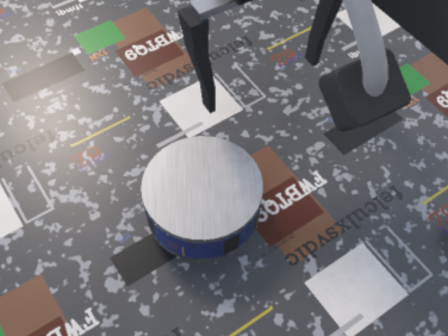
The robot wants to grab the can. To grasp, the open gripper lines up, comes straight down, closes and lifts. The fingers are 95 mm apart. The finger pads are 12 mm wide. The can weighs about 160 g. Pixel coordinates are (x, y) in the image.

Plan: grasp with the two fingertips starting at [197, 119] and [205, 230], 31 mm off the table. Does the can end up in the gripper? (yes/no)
no
